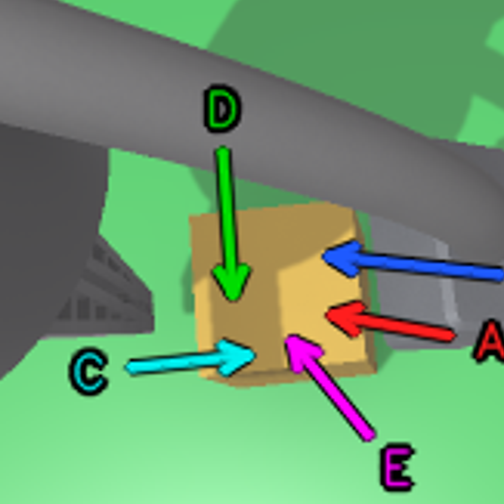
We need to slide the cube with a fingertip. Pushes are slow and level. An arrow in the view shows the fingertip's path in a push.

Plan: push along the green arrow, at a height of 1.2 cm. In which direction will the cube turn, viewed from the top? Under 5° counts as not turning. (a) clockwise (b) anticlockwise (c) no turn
b

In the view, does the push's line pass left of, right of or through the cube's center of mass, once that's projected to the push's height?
Left of it

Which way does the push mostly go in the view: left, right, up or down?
down

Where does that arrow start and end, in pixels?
From (222, 151) to (233, 294)
